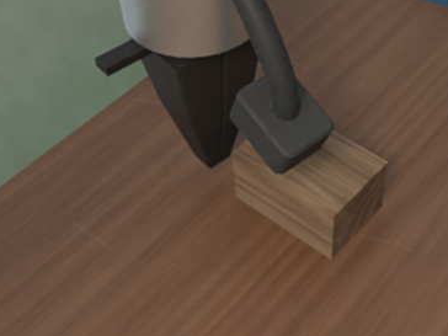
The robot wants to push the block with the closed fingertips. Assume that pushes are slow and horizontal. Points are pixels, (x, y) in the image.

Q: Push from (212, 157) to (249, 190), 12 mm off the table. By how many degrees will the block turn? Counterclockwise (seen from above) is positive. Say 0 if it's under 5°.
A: 14
